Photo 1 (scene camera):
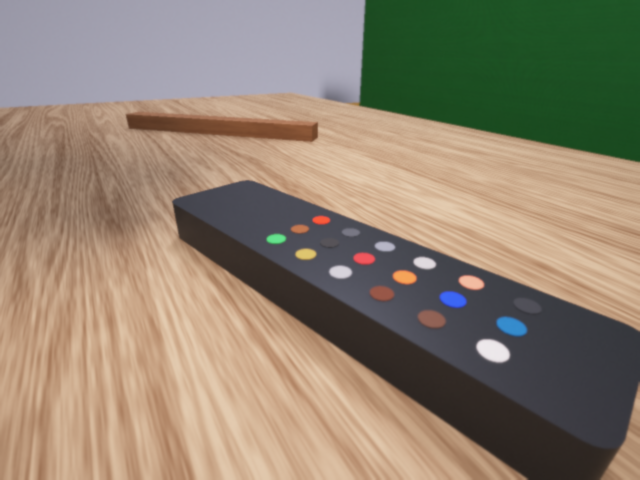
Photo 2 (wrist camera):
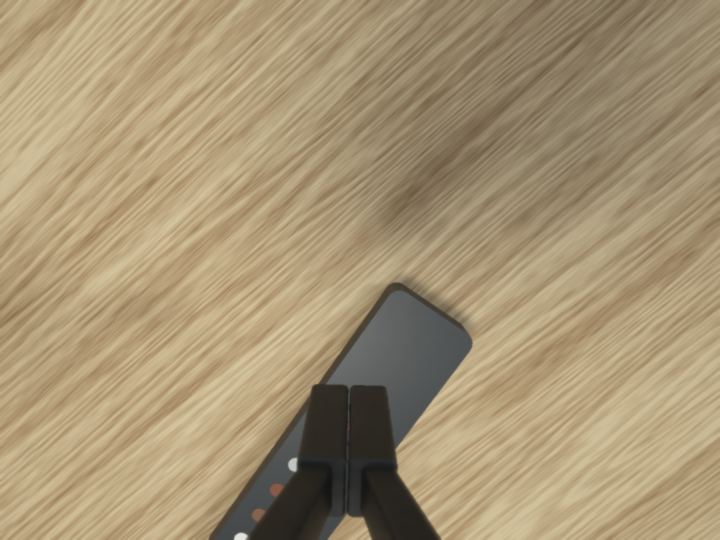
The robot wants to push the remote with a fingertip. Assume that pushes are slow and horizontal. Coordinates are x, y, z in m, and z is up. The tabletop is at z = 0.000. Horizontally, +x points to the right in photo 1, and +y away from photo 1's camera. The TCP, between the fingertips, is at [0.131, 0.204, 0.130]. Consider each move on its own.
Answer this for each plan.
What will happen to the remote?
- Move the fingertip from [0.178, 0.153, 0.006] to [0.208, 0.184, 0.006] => It slides along with almost no turn.
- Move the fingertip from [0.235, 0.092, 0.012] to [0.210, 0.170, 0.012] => It slides, and turns counterclockwise by about 20° (seen from above).
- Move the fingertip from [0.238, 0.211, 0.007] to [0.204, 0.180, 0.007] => It slides along with almost no turn.
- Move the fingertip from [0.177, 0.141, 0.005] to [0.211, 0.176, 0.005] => It slides, and turns counterclockwise by about 20° (seen from above).
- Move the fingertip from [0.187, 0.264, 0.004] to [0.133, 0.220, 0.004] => It slides, and turns counterclockwise by about 25° (seen from above).
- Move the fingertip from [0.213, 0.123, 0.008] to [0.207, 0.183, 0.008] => It slides, and turns counterclockwise by about 15° (seen from above).
